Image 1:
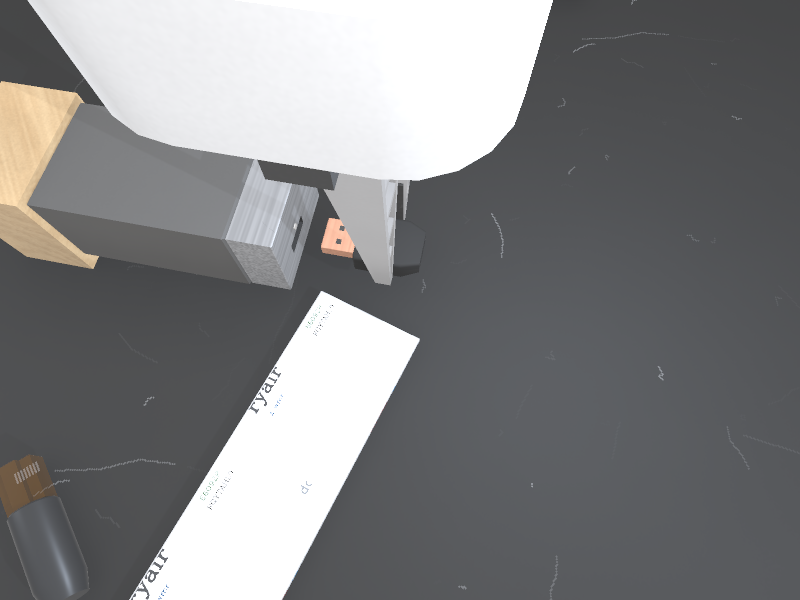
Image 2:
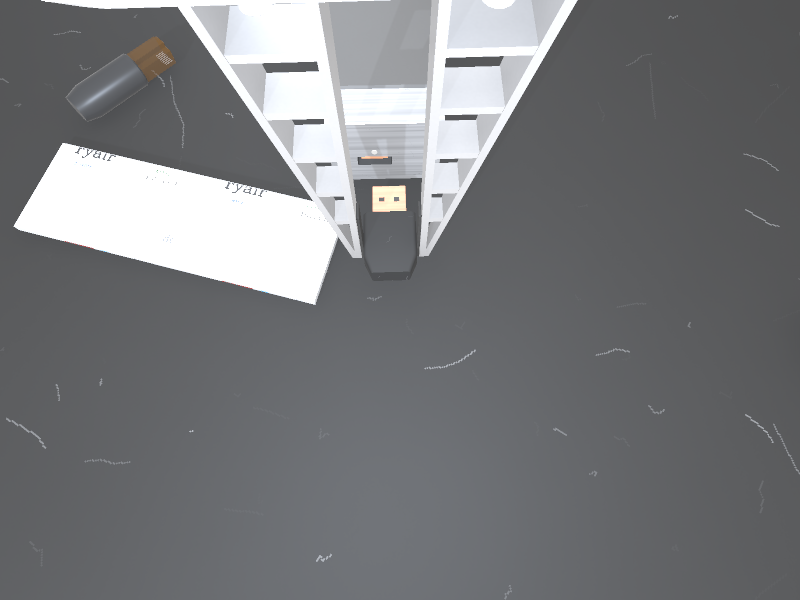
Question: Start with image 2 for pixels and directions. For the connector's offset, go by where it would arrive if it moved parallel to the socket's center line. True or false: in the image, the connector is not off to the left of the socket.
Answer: True
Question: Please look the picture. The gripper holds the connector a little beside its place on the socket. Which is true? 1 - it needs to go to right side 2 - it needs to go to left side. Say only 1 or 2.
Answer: 2
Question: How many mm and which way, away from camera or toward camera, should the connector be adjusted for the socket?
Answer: 7 mm toward the camera.
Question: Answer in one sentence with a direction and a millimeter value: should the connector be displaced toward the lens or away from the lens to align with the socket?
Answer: It should be displaced 7 mm toward the lens.
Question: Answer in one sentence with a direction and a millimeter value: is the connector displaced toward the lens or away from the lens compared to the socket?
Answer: It is displaced 7 mm away from the lens.
